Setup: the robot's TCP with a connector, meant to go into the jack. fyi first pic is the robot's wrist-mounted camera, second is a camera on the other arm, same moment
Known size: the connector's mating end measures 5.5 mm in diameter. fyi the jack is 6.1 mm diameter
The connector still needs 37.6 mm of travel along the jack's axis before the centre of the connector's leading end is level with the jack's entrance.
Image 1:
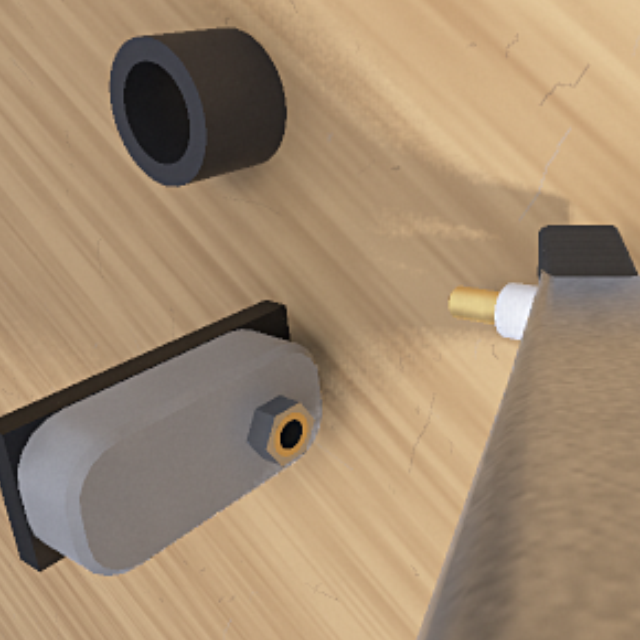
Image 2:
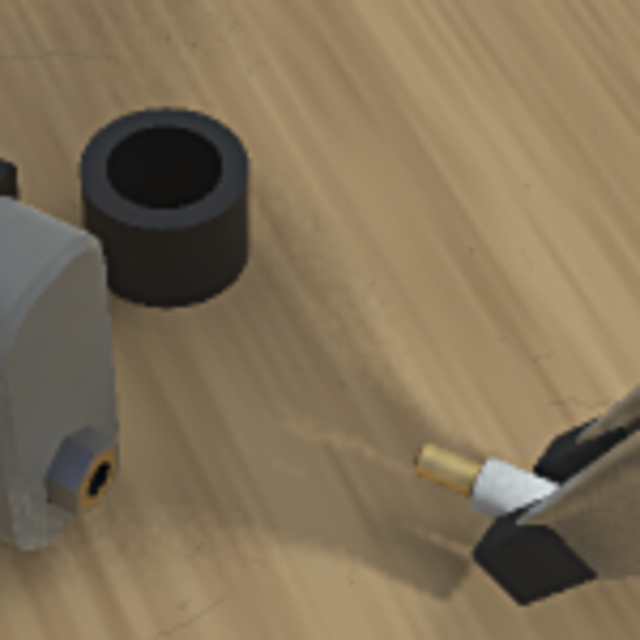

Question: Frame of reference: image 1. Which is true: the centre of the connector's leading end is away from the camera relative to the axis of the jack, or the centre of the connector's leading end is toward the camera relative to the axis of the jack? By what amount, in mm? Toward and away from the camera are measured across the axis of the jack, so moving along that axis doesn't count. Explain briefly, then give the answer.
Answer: Image 1: leading end at x=454, y=301, jack at x=291, y=434
Image 2: leading end at x=418, y=457, jack at x=98, y=479
Let g be the gap along the axis, d the offset away from image 1's camera, and s the offset downward in image 1
s ≈ -31.8 mm
In image 1 it looks 16.5 mm out along the axis: 0.75 g + 0.66 d + 0.08 s = 16.5
In image 2 it looks -25.5 mm across the axis (down is positive): 0.91 d + 0.41 s = -25.5
Solving: g = 37.4 mm, d = -13.7 mm
So: Toward, 13.7 mm
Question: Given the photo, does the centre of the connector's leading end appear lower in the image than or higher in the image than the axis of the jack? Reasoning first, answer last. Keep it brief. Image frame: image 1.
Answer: Leading end at x=454, y=301, jack at x=291, y=434
Gap along the axis ≈ 37.6 mm
Pushed straight in, it lands at x=297, y=265
Its miss has a component of 163.3 px up in the image
Scale that way ≈ 5.14 px/mm
Offset = 163.3 / 5.14 = 31.8 mm
So: Higher
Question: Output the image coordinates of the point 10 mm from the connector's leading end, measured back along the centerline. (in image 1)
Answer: x=504, y=309
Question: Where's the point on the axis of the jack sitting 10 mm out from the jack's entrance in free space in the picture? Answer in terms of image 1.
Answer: x=327, y=448
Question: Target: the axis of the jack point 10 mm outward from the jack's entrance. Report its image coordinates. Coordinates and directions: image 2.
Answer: x=153, y=506
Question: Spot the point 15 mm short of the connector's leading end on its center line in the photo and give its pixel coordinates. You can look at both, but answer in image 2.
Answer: x=504, y=493
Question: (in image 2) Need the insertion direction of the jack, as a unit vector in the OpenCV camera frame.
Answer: [-0.87, -0.41, 0.29]
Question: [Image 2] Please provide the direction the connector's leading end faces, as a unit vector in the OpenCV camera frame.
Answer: [-0.89, -0.37, 0.25]
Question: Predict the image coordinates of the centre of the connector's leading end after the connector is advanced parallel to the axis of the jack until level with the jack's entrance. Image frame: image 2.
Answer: x=216, y=362
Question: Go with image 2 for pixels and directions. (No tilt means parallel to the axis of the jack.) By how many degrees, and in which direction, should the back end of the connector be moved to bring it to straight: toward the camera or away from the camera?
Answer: 2°, toward the camera
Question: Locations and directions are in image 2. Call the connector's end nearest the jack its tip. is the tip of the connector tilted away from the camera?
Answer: no
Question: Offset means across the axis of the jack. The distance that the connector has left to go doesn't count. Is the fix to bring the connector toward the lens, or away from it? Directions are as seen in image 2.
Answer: Toward the lens, 24.3 mm.
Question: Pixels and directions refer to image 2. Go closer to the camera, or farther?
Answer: Closer.
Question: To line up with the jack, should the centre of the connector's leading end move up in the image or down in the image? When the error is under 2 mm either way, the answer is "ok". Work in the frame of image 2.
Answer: Down
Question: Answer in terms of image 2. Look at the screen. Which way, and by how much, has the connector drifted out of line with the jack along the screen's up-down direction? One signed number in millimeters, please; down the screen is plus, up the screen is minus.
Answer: -24.6 mm
